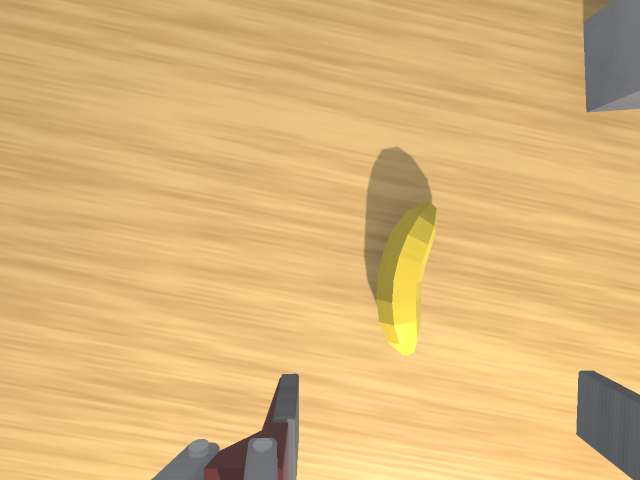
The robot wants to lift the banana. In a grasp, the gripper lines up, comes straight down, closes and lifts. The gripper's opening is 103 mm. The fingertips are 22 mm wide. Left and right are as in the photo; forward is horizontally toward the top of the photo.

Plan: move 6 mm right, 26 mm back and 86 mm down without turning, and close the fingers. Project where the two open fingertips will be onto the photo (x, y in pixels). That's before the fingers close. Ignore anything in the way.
(313, 372) and (475, 370)

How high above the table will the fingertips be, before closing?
10 mm

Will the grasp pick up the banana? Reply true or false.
false
